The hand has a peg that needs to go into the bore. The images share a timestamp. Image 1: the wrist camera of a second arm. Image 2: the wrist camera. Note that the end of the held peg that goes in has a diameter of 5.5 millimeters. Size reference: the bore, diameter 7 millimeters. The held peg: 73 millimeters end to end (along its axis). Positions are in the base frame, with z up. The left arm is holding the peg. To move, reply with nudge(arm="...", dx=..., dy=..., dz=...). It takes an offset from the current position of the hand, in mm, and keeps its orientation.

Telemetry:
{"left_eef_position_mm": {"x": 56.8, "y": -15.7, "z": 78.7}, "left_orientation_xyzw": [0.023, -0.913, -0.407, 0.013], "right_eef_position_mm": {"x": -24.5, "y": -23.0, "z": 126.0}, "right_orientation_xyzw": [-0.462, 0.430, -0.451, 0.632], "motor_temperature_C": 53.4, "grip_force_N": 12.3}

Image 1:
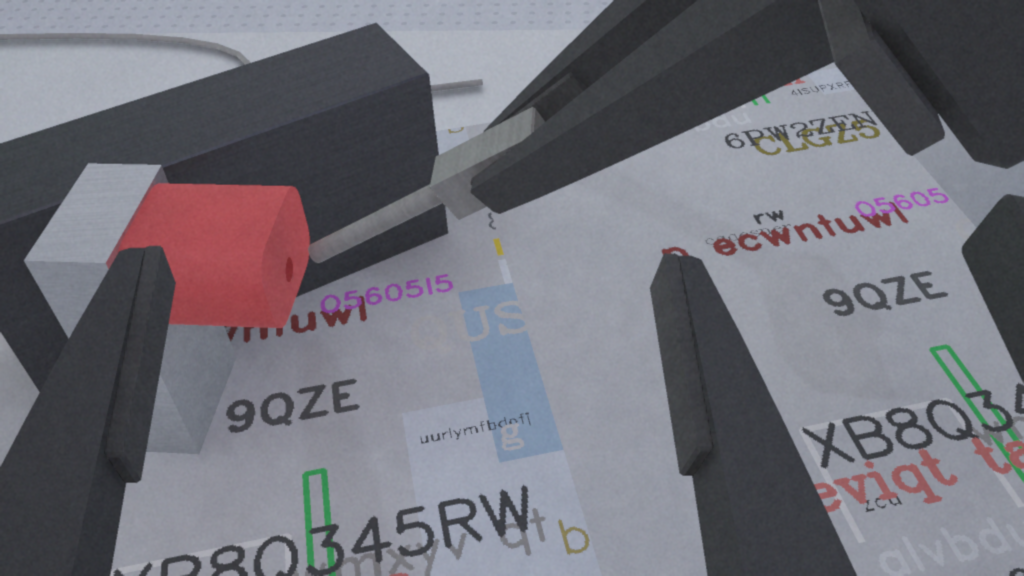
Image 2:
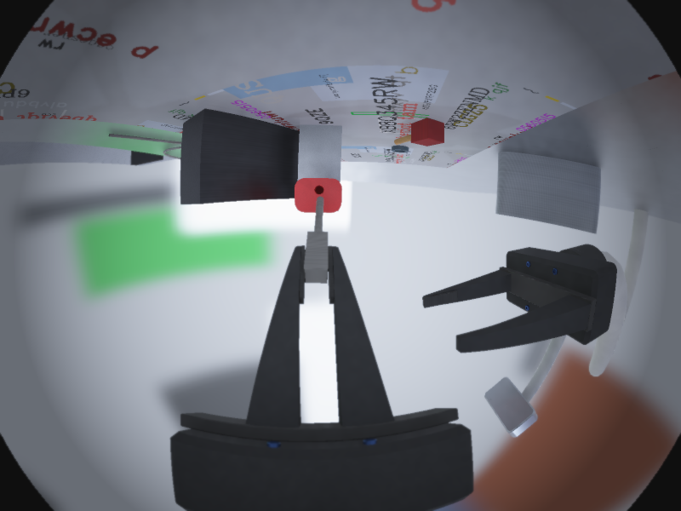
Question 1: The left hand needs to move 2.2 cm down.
nudge(arm="left", dx=0.0, dy=0.0, dz=-22.0)
